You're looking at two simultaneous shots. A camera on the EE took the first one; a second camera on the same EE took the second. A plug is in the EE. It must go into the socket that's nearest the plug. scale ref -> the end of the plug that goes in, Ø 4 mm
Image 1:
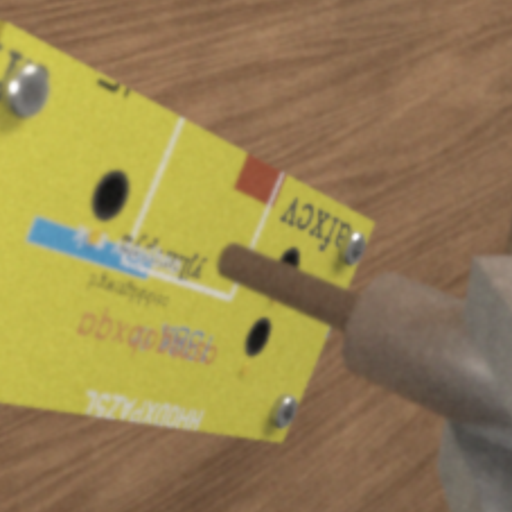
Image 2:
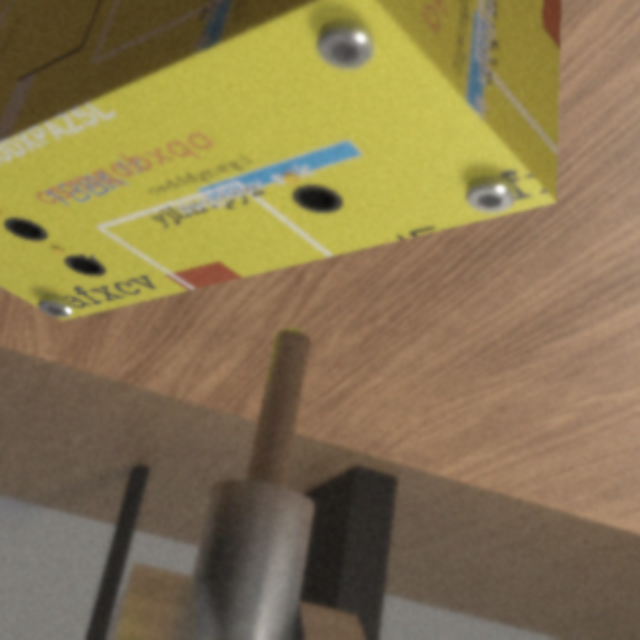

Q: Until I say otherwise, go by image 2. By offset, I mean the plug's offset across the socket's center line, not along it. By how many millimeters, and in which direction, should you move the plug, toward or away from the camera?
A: 2.0 mm away from the camera
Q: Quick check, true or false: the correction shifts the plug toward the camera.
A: False
